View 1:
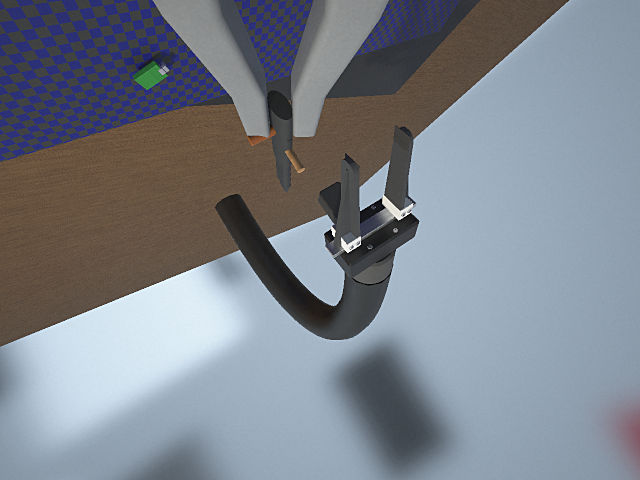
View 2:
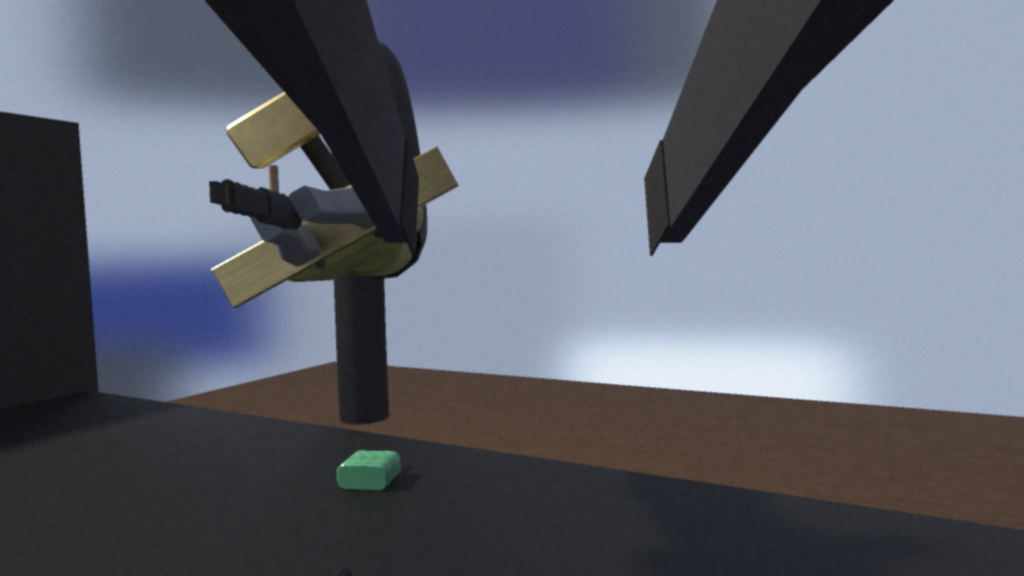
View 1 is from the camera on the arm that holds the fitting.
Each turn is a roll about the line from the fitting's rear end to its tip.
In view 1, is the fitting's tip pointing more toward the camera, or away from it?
away
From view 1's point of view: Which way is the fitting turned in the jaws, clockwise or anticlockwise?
anticlockwise
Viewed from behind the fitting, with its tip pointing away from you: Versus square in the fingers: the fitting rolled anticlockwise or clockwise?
anticlockwise
